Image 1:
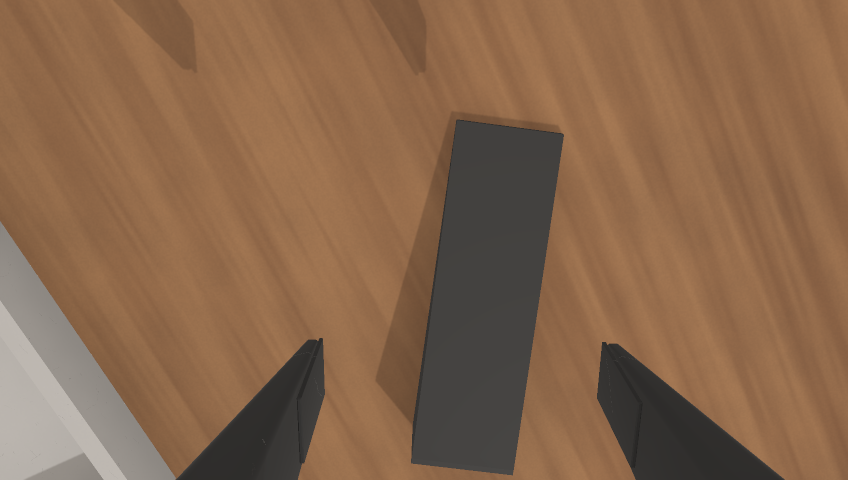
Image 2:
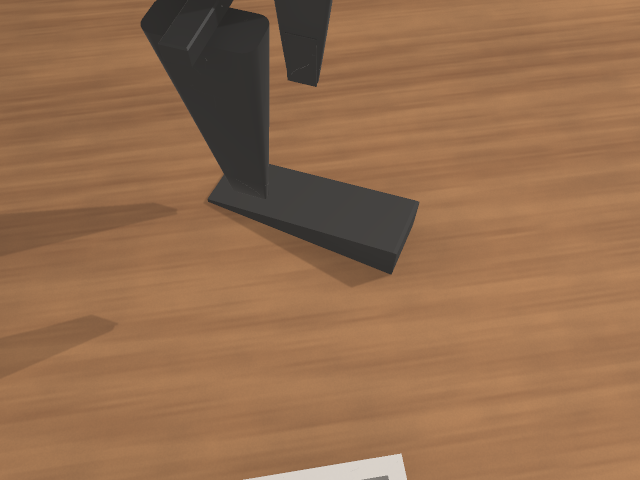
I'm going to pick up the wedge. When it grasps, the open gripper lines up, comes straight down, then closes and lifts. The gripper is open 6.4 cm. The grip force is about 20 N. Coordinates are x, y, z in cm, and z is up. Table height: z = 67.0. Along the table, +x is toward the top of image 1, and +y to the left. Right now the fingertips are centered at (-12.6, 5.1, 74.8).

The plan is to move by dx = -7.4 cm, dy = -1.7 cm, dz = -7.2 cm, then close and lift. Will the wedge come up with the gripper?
No.
